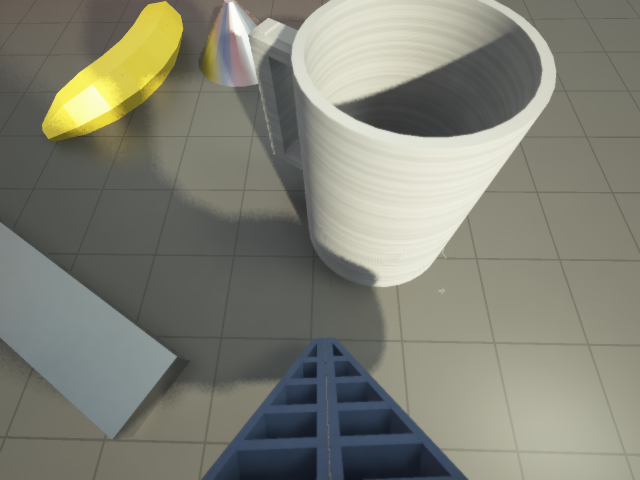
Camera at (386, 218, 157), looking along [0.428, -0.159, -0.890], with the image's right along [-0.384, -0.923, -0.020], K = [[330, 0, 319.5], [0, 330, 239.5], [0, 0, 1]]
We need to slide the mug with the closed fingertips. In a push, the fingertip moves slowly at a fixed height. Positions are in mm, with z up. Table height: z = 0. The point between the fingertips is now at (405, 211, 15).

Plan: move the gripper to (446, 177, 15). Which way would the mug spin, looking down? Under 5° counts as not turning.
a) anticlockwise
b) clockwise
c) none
c

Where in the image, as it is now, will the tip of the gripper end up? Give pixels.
(357, 242)

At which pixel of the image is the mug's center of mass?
(375, 167)

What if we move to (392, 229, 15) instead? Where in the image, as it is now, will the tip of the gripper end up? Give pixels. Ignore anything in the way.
(295, 404)

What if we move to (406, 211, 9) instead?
(324, 353)

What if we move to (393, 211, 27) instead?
(338, 381)
